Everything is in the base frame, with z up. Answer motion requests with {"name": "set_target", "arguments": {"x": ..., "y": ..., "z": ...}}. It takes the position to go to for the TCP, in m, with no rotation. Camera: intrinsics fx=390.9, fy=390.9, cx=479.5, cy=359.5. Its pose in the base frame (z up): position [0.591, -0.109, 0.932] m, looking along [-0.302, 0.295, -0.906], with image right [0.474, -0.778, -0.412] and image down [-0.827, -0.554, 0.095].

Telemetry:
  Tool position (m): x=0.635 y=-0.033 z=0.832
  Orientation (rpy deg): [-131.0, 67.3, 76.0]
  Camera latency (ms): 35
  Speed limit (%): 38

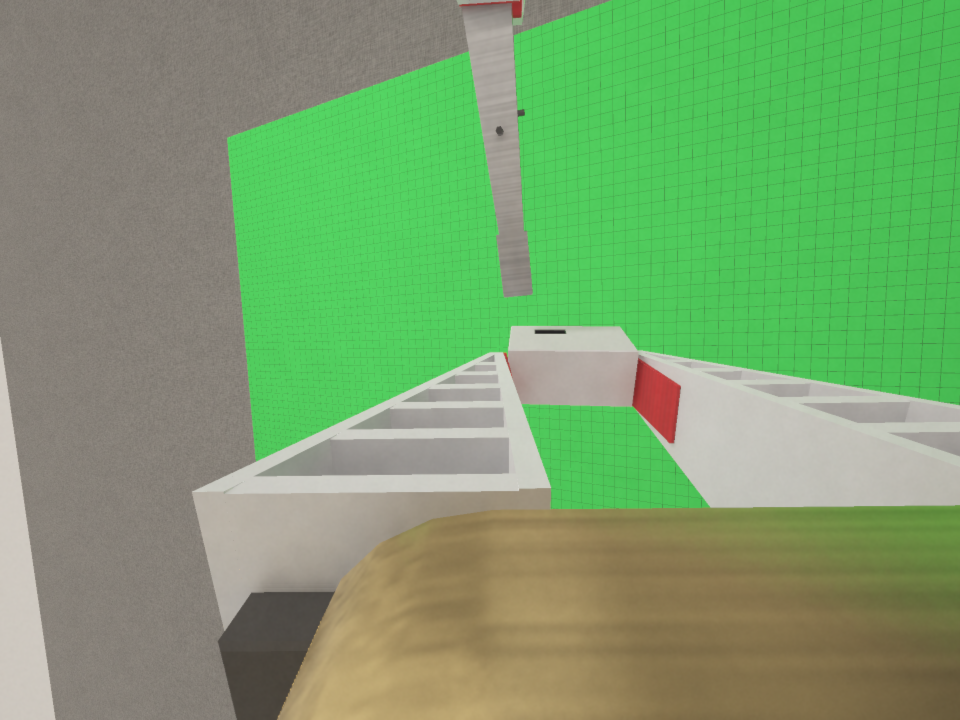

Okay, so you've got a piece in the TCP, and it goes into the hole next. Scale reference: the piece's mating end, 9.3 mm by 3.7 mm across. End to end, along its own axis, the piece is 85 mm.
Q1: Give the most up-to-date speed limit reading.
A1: 38%
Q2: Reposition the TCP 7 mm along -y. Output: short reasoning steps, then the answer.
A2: Now at x=0.635 y=-0.033 z=0.832
Move by x=0.000 y=-0.007 z=0.000
x: 0.635 + 0.000 = 0.635
y: -0.033 - 0.007 = -0.040
z: 0.832 + 0.000 = 0.832
So: {"name": "set_target", "arguments": {"x": 0.635, "y": -0.040, "z": 0.832}}
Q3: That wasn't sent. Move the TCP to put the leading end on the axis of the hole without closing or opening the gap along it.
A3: {"name": "set_target", "arguments": {"x": 0.640, "y": -0.042, "z": 0.829}}
